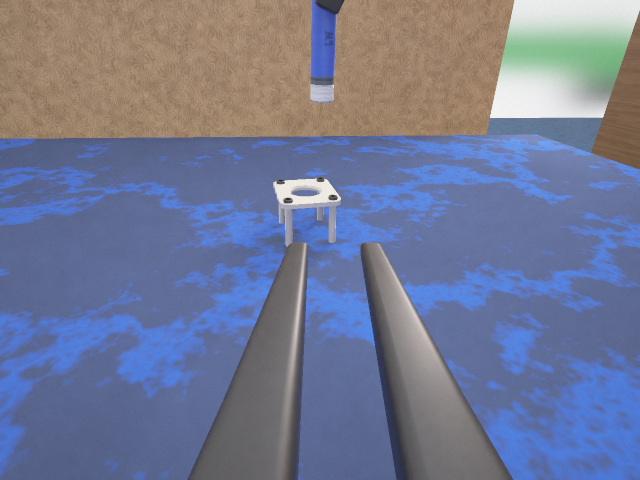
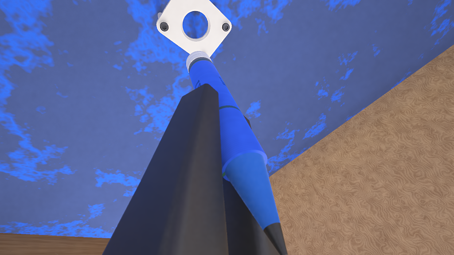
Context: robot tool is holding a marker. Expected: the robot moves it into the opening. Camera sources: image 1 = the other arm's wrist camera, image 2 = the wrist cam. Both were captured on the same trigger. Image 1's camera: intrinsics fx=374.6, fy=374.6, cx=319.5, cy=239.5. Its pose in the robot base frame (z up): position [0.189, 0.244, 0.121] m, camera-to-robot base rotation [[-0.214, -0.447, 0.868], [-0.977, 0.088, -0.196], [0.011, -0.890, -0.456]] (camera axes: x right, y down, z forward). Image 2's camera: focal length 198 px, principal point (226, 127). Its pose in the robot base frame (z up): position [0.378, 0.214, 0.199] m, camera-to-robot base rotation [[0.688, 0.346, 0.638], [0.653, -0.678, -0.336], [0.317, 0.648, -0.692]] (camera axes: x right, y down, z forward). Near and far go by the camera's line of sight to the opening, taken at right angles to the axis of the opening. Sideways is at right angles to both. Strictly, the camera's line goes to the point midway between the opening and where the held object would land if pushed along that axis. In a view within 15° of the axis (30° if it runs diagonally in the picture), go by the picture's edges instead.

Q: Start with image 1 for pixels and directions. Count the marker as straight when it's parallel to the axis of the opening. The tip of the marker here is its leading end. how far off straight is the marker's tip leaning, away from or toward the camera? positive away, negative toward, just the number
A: +3°
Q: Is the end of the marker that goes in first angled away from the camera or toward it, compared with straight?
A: away
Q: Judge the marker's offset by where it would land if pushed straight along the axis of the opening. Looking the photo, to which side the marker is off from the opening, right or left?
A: Right
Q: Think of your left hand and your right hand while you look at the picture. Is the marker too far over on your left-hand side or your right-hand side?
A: It's too far over on the right-hand side.
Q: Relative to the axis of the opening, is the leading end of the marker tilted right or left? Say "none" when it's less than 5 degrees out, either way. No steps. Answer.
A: none
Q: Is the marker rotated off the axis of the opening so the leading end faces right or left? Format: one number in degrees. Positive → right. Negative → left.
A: -1
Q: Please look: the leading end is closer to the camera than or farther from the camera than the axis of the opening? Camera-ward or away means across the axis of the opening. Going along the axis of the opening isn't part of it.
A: closer
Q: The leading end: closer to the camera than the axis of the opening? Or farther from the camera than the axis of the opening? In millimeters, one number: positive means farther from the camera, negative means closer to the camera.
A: -5.0
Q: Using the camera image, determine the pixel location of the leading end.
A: (321, 101)
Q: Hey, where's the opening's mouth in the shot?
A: (305, 190)
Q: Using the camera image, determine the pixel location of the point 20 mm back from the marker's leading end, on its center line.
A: (322, 65)
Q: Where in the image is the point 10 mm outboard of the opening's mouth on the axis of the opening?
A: (305, 176)
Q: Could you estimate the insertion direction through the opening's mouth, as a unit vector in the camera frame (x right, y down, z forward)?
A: [-0.01, 0.89, 0.46]
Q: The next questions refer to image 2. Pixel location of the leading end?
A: (198, 62)
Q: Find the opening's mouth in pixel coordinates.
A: (196, 26)
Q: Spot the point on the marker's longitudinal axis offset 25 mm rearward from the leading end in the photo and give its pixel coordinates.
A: (207, 83)
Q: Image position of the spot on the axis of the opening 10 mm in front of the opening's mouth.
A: (198, 30)
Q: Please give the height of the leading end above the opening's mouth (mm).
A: 59.8
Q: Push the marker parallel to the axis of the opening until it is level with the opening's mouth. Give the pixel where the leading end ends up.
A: (181, 30)
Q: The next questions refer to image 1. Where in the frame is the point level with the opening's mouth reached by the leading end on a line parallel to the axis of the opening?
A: (320, 193)
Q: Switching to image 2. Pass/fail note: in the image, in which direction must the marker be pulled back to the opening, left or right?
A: Right
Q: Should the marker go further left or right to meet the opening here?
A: right
